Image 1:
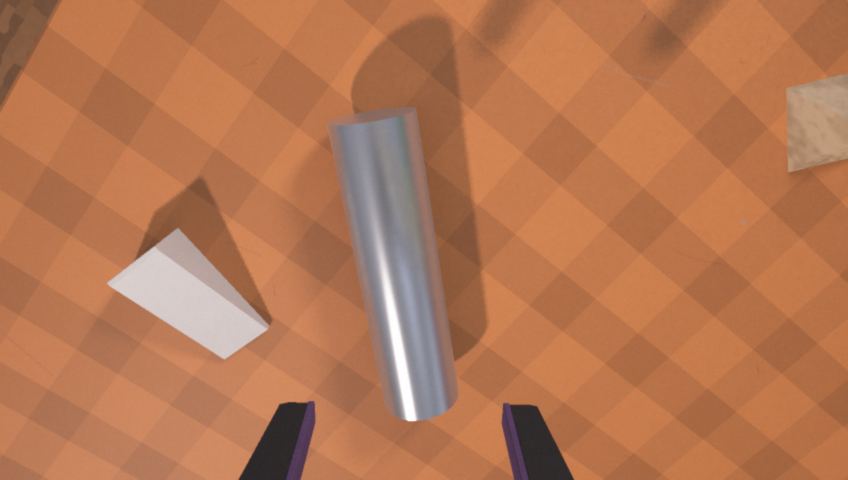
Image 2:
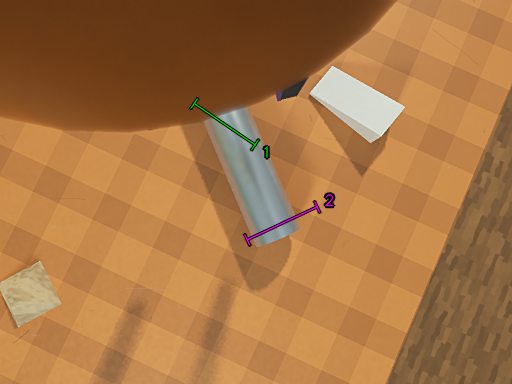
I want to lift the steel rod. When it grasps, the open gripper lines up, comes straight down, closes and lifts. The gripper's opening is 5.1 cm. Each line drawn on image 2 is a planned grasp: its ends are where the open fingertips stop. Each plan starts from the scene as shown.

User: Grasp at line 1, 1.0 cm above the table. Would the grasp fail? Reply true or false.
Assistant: true

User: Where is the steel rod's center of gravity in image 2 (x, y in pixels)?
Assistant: [243, 154]

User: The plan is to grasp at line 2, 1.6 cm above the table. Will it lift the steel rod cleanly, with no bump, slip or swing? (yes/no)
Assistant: no
